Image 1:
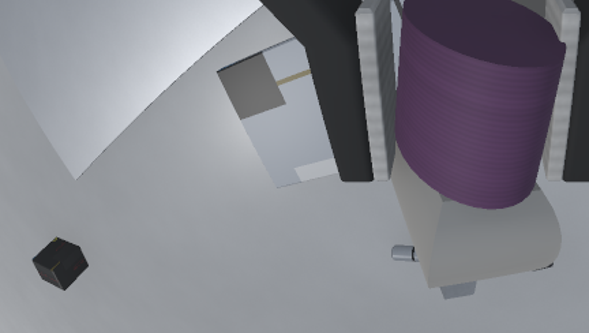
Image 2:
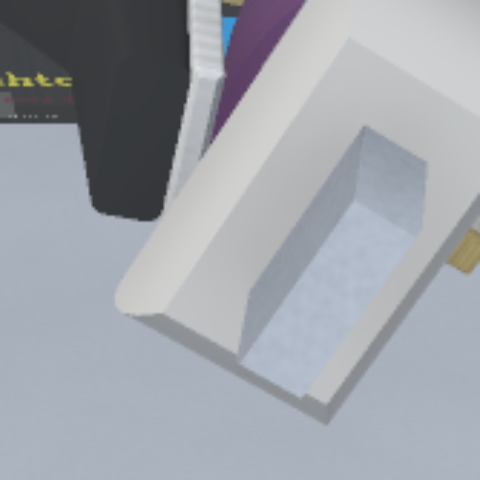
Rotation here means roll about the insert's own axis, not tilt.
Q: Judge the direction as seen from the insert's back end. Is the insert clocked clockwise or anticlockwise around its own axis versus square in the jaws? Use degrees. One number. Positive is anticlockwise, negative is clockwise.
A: 18.6
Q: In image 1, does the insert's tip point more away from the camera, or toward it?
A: away
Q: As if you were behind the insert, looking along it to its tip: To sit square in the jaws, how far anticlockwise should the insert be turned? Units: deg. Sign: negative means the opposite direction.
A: -18.6
